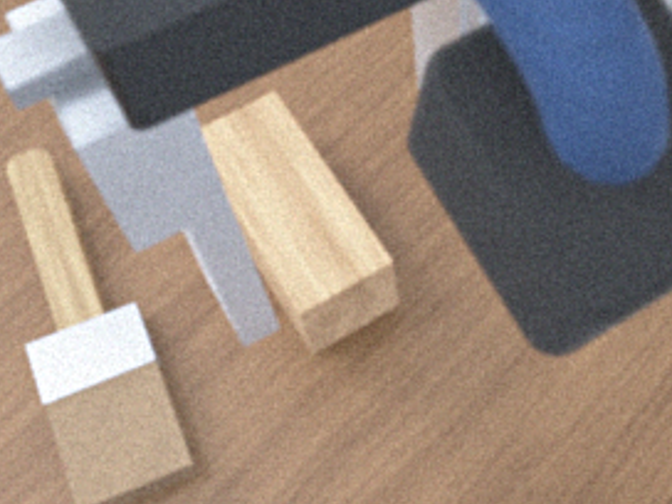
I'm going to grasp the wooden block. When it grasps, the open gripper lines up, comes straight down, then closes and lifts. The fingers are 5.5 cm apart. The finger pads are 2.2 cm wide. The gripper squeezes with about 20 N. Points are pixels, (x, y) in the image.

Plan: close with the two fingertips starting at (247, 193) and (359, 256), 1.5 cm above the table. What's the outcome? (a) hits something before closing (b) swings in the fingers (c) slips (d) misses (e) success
a
